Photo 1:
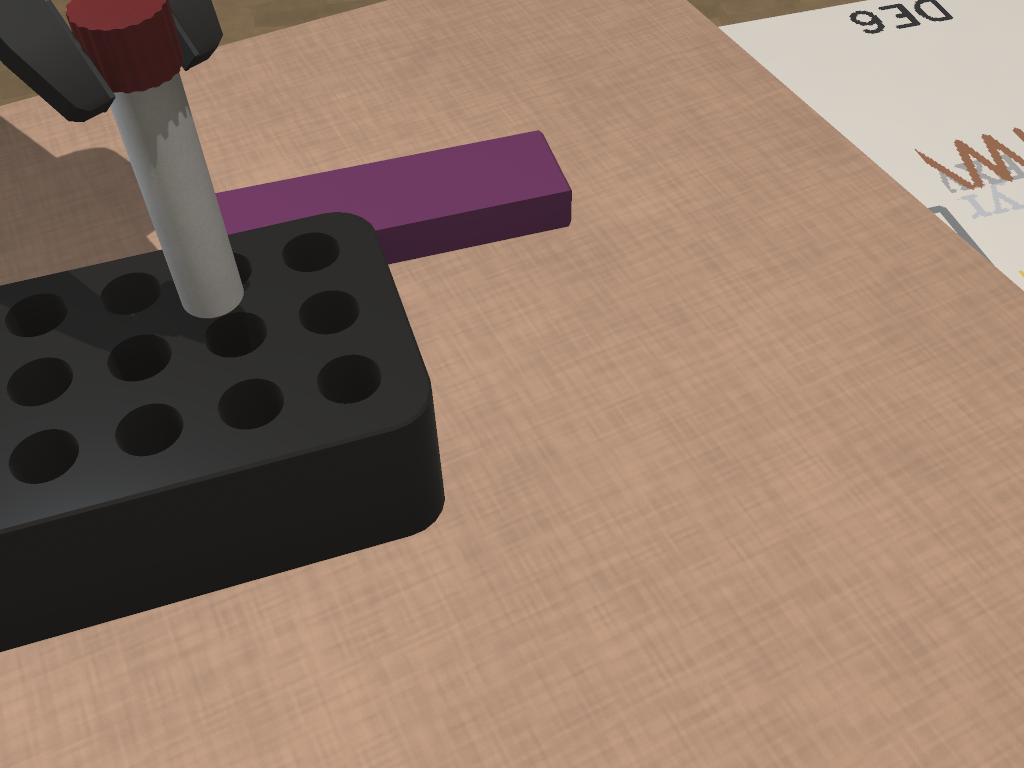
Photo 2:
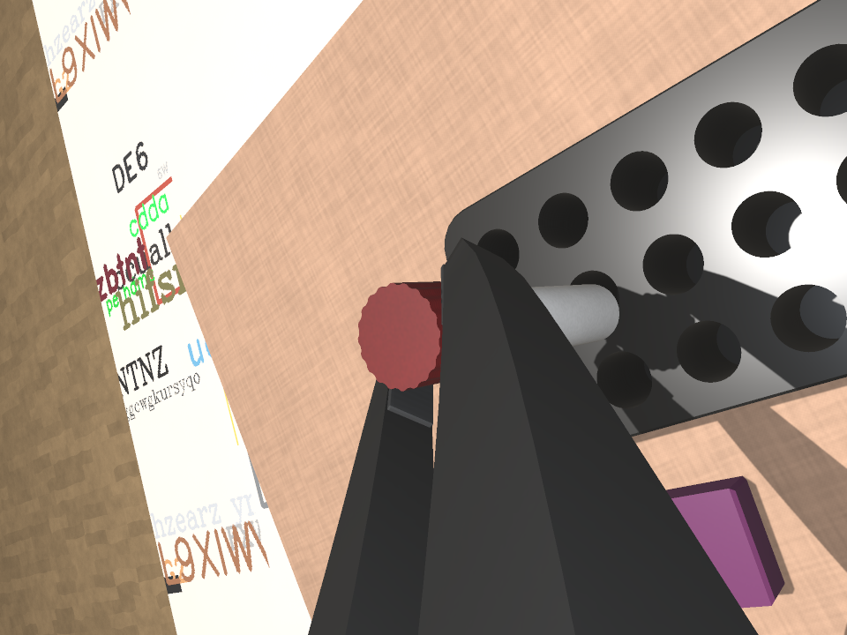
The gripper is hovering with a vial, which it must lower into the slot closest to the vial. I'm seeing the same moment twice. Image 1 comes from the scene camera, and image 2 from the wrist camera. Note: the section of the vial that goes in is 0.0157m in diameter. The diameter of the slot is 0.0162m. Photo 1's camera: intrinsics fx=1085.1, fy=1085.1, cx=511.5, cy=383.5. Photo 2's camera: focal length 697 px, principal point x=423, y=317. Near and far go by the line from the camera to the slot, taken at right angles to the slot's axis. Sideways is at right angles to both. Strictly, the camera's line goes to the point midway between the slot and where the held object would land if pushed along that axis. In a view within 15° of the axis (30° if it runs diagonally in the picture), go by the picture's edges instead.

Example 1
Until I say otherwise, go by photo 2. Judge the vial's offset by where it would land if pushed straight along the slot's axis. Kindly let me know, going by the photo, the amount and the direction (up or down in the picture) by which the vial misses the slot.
Down, 4.0 mm

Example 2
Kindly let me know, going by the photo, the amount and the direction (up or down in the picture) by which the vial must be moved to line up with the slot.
Up, 4.0 mm

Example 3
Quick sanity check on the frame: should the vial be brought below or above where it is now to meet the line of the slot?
Above

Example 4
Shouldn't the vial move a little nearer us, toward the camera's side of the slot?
No

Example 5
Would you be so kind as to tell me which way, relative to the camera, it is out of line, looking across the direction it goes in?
Toward the camera

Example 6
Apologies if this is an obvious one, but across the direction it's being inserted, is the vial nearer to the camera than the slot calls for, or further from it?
nearer
